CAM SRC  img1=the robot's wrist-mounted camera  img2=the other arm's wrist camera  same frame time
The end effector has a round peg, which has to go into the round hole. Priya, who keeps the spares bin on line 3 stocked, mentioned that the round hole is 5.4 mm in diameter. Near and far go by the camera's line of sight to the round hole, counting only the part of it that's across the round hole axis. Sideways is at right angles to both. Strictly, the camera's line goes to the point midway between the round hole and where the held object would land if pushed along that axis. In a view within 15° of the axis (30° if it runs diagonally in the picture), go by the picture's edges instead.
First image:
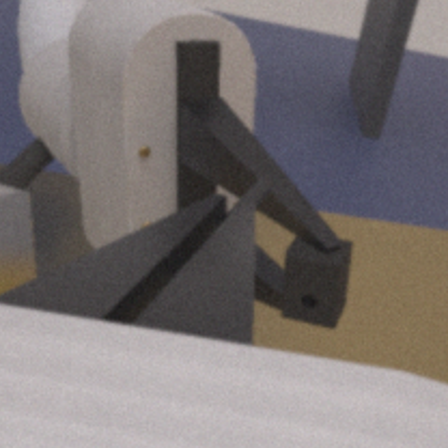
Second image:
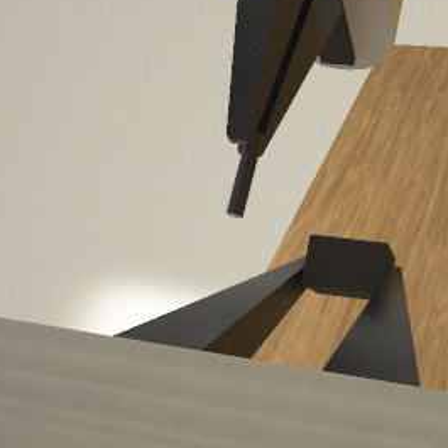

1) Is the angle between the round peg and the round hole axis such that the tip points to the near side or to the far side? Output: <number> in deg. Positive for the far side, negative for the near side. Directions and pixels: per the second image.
-1.0
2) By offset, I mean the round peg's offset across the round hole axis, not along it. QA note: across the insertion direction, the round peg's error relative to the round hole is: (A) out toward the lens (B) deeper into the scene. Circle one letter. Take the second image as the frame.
A
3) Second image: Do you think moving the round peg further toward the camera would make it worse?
Yes
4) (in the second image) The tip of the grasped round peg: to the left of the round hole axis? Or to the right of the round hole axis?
left
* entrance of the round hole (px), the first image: (309, 302)
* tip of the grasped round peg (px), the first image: (264, 185)
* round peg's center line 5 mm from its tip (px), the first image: (258, 191)
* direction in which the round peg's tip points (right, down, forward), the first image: [0.24, -0.41, 0.88]
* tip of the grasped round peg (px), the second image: (234, 215)
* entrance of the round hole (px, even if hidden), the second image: (366, 246)
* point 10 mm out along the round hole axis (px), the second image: (371, 218)
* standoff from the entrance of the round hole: 1 mm
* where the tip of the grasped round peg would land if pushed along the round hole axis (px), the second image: (233, 218)
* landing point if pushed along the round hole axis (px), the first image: (265, 184)
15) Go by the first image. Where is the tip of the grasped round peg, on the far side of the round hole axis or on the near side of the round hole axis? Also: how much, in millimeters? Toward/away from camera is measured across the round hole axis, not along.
near side, 25 mm
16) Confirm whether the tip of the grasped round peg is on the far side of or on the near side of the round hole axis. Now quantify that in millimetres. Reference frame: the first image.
near side, 25 mm
